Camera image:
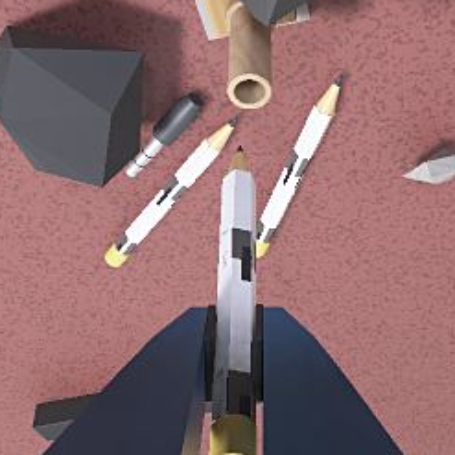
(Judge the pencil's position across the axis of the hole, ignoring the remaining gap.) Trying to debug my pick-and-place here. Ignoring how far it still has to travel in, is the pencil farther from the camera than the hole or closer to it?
Closer
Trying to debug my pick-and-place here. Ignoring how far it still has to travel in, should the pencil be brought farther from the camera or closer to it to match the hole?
Farther
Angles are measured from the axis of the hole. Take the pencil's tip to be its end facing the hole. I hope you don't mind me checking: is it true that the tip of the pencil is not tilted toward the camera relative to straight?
Yes
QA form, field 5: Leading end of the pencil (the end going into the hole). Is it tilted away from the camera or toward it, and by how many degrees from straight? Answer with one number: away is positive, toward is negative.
10°
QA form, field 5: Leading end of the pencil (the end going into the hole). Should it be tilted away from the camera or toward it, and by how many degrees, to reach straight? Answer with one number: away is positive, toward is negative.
-10°
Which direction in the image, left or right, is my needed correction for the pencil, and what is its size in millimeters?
Right, 2.9 mm
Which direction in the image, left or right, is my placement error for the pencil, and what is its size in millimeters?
Left, 2.9 mm
